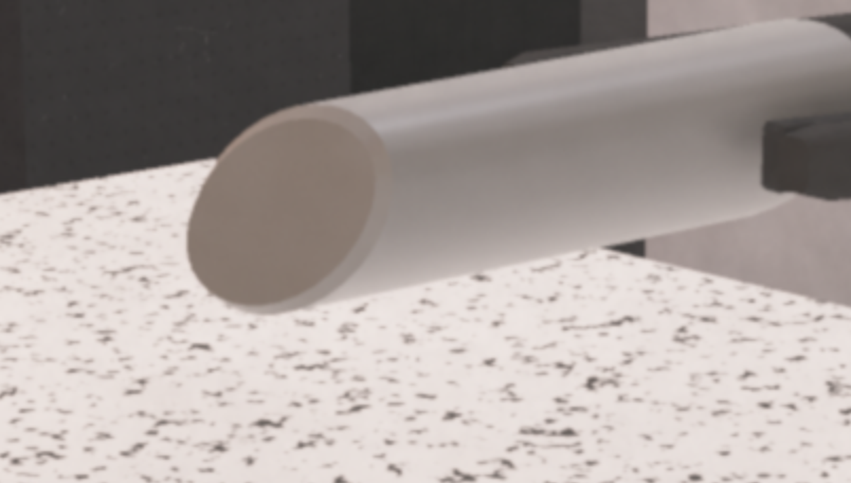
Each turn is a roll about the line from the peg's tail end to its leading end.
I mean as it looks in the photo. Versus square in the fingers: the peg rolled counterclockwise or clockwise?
counterclockwise
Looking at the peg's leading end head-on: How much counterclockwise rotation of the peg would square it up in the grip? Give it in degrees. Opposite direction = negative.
-23
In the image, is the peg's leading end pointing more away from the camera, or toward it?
toward
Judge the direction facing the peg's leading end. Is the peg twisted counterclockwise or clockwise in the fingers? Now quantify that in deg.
counterclockwise, 23°
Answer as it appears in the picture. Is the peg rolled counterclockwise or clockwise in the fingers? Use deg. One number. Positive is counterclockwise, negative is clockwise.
+23
